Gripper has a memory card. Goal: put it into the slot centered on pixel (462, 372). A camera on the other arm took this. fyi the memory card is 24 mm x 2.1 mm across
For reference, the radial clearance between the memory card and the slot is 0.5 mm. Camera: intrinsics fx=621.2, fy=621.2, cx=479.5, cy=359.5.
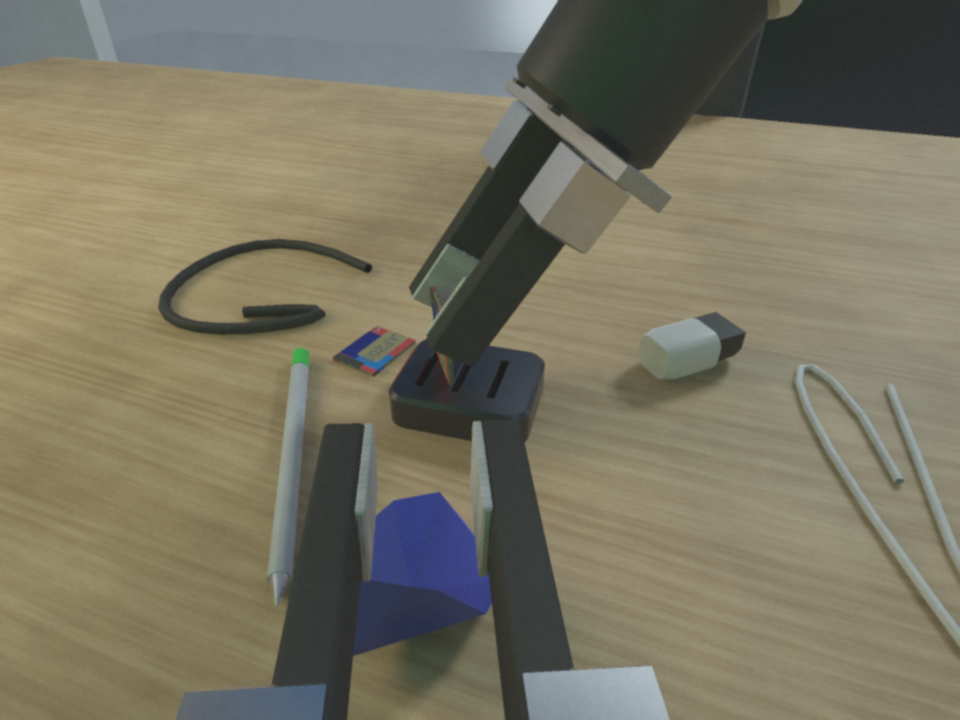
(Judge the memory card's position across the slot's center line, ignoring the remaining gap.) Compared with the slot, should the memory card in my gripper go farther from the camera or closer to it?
It should go closer to the camera.
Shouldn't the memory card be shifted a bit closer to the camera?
Yes
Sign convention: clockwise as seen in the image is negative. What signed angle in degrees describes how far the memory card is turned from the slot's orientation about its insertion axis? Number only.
30.8
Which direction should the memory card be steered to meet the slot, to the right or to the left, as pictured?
It should be steered to the right.
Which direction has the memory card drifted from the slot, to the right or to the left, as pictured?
It has drifted to the left.
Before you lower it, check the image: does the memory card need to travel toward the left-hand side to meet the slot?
No
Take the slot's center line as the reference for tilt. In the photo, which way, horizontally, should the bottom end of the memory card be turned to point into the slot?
Left
